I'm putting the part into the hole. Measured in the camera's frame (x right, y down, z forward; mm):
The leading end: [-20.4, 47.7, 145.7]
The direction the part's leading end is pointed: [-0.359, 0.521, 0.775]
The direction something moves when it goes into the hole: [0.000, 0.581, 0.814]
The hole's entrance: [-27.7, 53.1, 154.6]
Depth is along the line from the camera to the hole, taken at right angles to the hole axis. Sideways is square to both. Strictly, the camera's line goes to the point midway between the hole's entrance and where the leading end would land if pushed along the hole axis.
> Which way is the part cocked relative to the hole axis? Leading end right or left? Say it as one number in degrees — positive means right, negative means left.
-18

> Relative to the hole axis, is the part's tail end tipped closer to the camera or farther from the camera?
Closer

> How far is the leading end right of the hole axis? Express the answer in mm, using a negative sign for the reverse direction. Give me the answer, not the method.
6.2

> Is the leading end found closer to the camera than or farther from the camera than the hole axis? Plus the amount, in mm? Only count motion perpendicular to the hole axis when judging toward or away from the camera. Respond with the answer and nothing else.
Closer, 4.1 mm
